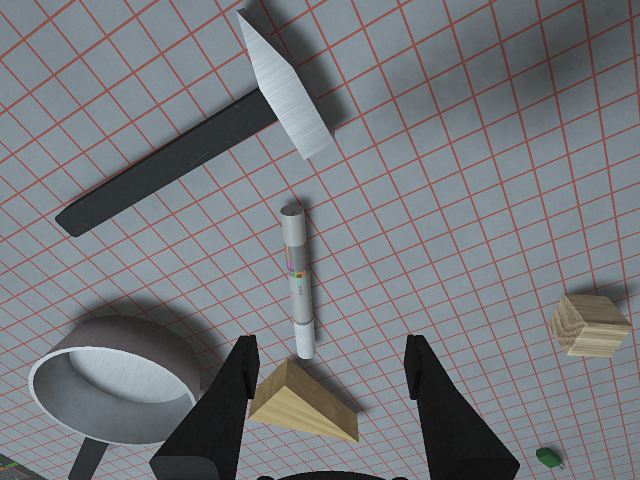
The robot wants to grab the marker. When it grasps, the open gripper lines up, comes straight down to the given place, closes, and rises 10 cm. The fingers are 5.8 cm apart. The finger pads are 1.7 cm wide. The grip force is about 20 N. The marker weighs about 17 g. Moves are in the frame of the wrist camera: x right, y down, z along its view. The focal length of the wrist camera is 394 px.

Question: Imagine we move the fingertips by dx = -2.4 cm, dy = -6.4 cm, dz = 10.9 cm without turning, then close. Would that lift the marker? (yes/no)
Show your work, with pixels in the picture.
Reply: Open fingertips: (248, 209) and (334, 208)
Their height above the table: 0.7 cm
Way in: clear.
The fingers overlap it by 0.9 cm from their tips.
Width at the pads: 1.5 cm
Once gripped, the pads press on it head-on.
Weight: about 17 g
Center of mass: (300, 290), 6.8 cm horizontally from the middle of where it's gripped
The pads can hold that.
Answer: yes
